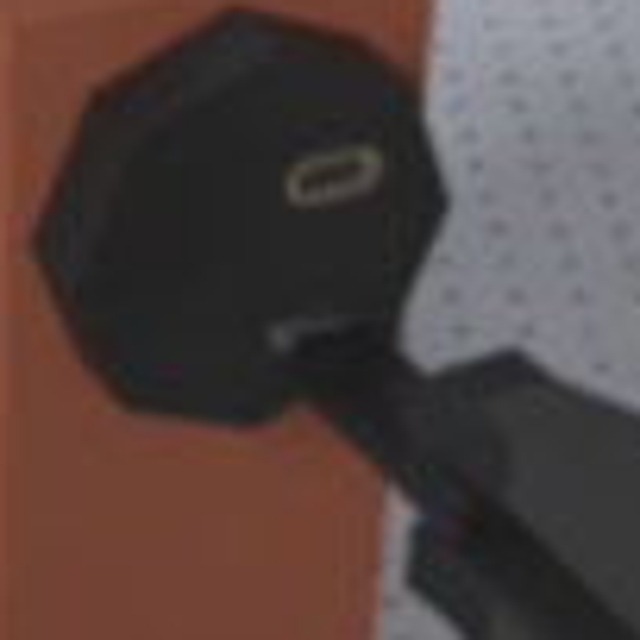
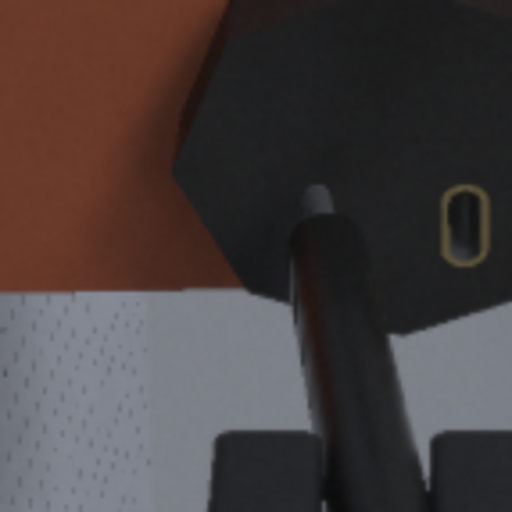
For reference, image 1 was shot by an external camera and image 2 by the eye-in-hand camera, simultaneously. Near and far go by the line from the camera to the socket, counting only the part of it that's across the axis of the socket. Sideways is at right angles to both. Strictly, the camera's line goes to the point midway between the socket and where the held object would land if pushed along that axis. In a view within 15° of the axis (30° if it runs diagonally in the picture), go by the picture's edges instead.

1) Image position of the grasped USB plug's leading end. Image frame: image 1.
[306, 330]

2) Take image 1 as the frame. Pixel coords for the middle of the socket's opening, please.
[334, 175]

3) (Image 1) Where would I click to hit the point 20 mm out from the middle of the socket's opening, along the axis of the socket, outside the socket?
[442, 273]

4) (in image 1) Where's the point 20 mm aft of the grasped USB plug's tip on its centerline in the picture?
[389, 409]

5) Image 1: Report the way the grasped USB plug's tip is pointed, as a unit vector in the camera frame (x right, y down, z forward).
[-0.45, -0.50, 0.74]

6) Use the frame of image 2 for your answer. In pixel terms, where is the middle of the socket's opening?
[464, 226]

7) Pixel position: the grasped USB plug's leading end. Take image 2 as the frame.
[316, 220]

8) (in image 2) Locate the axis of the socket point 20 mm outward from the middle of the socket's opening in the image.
[474, 377]

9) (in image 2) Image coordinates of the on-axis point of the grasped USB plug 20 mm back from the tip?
[344, 350]

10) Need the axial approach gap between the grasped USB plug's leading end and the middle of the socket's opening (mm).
4 mm

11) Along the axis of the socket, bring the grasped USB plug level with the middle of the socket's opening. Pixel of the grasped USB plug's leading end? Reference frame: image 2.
[318, 191]

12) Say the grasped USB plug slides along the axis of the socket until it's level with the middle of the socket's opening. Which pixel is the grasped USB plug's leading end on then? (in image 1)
[284, 309]

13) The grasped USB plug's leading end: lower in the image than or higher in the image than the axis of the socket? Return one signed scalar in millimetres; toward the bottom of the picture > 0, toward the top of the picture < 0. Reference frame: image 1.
13

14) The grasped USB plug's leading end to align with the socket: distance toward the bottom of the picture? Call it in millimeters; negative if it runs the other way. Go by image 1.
-13

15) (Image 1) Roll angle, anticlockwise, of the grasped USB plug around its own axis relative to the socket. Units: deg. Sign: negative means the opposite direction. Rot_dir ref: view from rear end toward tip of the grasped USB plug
-1

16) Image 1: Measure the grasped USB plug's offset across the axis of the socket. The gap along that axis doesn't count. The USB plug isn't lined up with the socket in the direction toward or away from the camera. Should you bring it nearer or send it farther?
Nearer

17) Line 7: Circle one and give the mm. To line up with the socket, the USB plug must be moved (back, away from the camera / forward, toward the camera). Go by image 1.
Forward, toward the camera, 7 mm

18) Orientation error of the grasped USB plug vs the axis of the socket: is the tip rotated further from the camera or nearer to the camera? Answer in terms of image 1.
Further

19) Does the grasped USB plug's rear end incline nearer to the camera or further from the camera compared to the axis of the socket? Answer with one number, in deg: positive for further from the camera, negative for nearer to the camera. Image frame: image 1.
-12

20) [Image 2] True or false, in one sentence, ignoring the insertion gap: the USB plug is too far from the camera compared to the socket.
False, it is not too far from the camera.

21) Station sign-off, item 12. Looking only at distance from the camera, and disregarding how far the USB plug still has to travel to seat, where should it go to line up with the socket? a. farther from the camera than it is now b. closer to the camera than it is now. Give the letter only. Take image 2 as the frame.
a

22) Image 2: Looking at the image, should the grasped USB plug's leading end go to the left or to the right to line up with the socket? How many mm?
Right, 14 mm

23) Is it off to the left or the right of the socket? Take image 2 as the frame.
left
